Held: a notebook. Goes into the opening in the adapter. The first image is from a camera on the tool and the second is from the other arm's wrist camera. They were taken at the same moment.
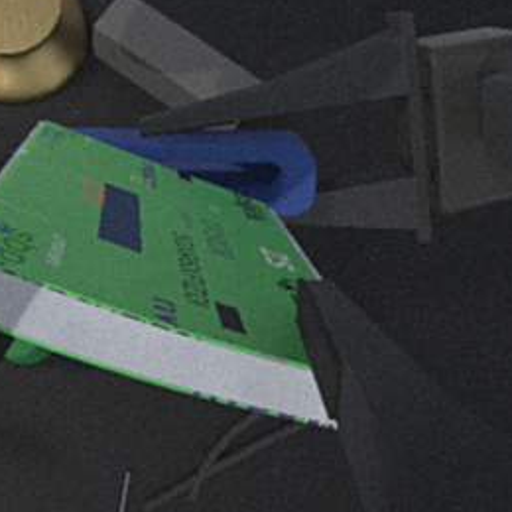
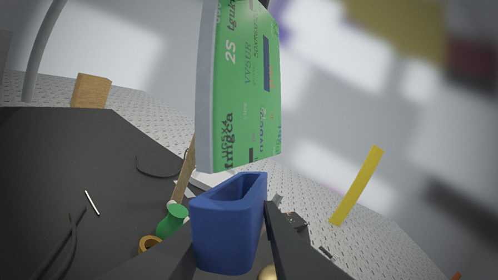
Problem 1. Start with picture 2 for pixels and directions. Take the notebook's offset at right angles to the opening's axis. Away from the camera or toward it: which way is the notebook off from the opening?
away
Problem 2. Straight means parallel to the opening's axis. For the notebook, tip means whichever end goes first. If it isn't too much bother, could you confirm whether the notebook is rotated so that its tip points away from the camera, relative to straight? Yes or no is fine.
Yes
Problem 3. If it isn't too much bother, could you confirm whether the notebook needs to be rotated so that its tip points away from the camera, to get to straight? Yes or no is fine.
No
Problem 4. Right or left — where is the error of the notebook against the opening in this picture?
Right
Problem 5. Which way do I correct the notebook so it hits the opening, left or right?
left
